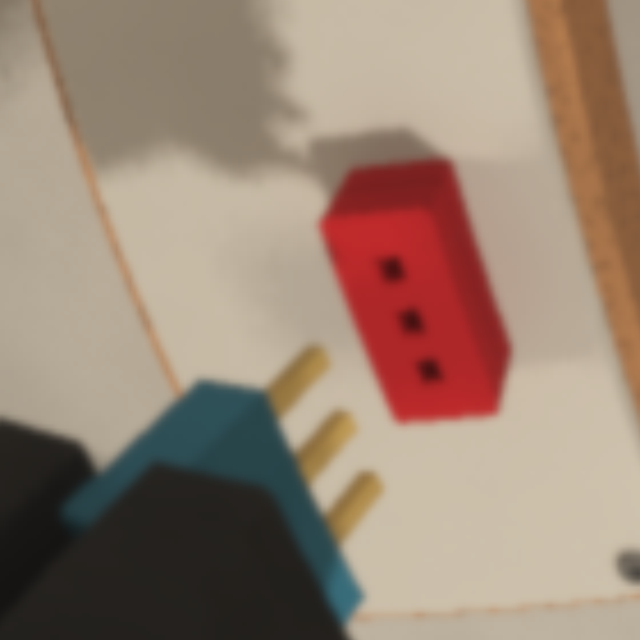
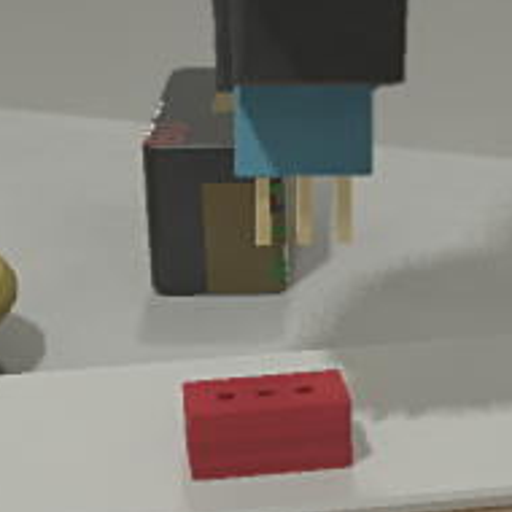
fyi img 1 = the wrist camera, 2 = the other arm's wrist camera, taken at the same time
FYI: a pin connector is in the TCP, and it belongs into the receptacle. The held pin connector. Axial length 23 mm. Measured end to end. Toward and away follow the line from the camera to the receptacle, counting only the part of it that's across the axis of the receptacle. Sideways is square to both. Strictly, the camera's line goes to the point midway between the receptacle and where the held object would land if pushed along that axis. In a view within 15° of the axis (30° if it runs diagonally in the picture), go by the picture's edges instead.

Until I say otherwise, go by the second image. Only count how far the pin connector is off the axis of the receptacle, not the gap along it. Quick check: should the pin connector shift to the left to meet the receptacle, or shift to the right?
It should shift to the left.

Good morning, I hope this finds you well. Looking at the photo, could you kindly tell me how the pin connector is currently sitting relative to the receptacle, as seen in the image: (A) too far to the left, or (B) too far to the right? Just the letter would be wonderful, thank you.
B

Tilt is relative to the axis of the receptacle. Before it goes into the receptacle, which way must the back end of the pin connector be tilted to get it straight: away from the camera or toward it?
The back end must be tilted 18° toward the camera.

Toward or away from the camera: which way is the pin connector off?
Toward the camera

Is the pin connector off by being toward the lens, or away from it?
Toward the lens, 1 mm.

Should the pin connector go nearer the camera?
No
